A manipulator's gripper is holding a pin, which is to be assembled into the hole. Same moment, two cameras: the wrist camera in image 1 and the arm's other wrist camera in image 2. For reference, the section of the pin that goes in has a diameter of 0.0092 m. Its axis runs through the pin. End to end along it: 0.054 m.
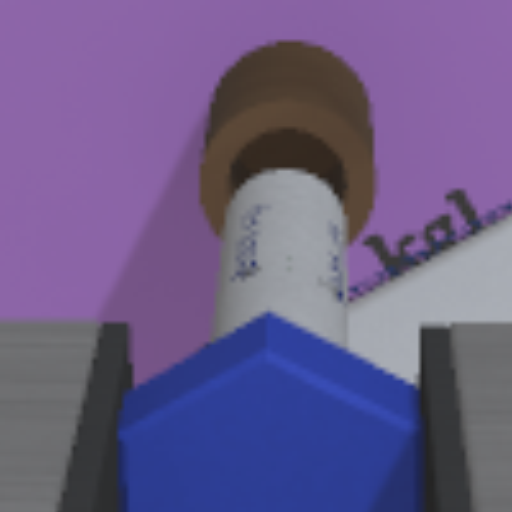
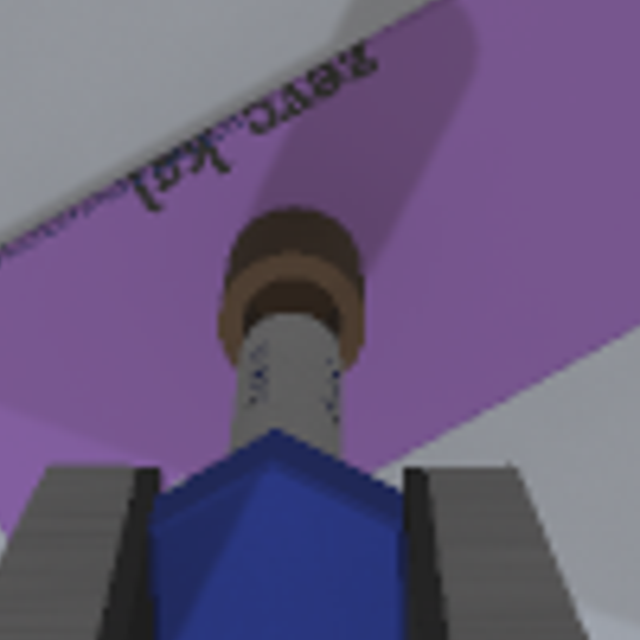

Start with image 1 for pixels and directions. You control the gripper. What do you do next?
It's lined up and straight, so guide it straight in.
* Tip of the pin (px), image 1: [285, 227]
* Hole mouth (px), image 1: [287, 186]
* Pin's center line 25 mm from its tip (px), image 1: [279, 340]
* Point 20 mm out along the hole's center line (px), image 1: [283, 265]
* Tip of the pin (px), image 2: [290, 361]
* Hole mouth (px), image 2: [292, 325]
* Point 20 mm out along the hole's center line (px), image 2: [288, 389]
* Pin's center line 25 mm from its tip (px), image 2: [285, 454]
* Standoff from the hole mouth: 11 mm
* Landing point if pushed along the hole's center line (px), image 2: [292, 326]
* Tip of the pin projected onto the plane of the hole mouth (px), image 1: [287, 184]
